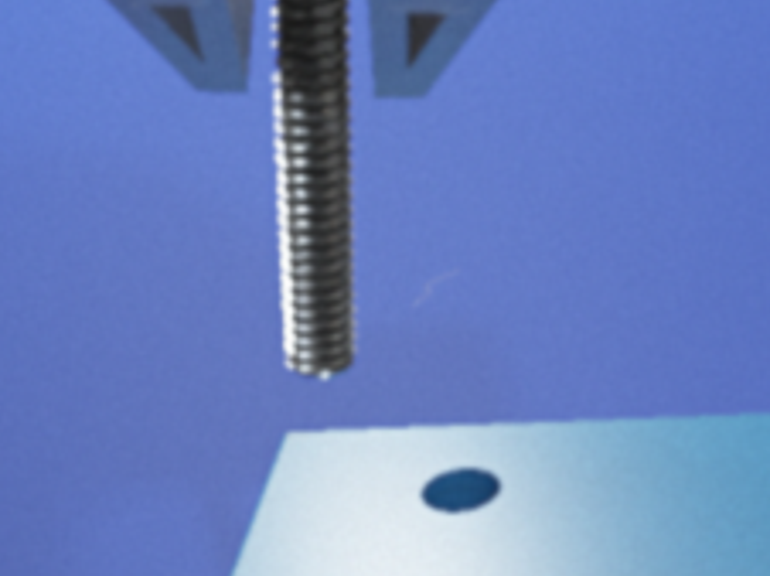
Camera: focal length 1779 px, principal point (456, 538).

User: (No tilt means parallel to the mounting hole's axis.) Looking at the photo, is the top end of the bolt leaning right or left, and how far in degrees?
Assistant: Right, 8°
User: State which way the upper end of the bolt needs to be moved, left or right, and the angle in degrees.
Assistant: Left, 8 degrees
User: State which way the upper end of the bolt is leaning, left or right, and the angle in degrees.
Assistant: Right, 8 degrees
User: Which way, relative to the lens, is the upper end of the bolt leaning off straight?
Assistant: Toward the lens
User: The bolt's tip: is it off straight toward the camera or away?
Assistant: Away, by 6°.
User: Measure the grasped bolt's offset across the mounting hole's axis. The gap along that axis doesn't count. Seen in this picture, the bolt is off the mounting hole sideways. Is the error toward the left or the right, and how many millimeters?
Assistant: Toward the left, 8.4 mm
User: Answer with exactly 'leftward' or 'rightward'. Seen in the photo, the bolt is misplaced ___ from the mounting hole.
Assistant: leftward
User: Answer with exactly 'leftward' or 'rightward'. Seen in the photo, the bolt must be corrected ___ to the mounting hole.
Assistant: rightward
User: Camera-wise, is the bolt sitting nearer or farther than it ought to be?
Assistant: farther
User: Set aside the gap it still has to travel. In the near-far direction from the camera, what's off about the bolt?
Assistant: It's too far from the camera.
